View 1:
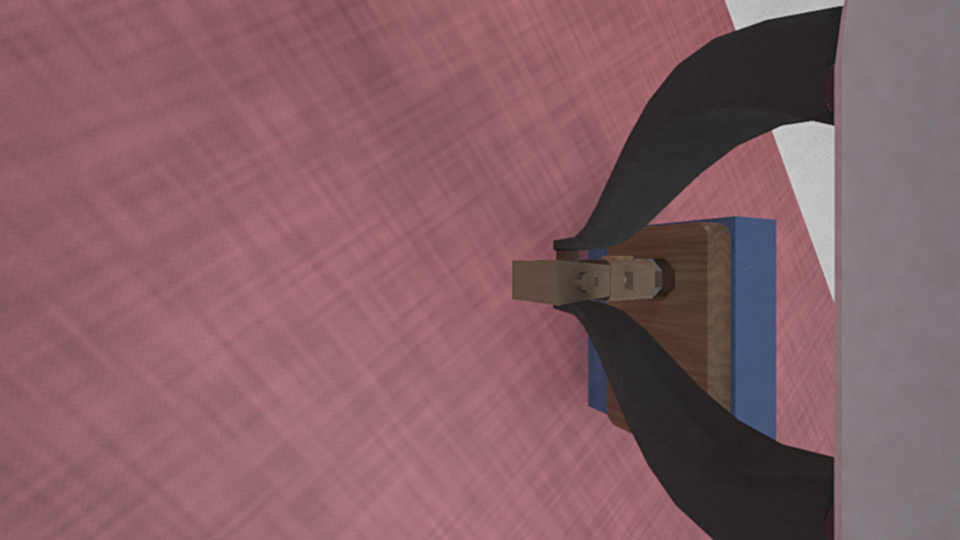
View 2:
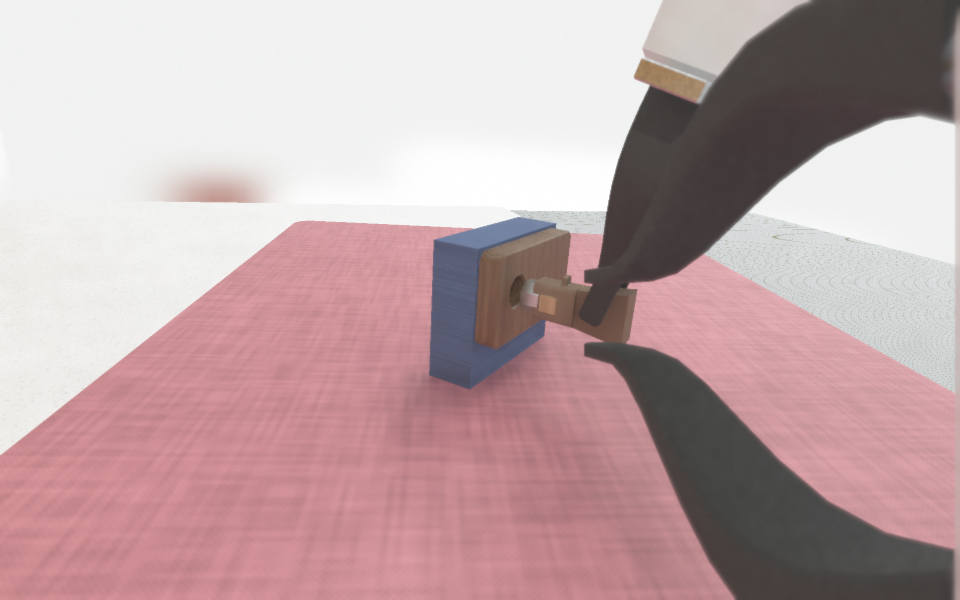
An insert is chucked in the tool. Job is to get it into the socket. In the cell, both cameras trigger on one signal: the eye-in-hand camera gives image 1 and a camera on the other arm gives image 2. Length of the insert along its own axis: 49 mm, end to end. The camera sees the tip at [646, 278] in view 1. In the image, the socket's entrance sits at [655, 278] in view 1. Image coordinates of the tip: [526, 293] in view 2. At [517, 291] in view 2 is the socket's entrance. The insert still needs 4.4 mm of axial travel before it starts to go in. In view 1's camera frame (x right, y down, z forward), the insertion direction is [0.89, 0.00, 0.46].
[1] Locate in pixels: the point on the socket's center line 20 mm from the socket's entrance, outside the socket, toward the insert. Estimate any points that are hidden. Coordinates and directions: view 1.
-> [614, 279]
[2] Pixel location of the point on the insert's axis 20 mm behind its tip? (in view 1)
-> [605, 279]
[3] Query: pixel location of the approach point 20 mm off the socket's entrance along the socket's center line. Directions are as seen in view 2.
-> [556, 301]
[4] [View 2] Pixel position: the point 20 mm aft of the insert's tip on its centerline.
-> [565, 303]
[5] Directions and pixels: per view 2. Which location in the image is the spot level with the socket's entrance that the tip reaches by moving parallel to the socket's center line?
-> [517, 291]
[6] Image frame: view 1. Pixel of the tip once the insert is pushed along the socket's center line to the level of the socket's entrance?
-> [655, 278]
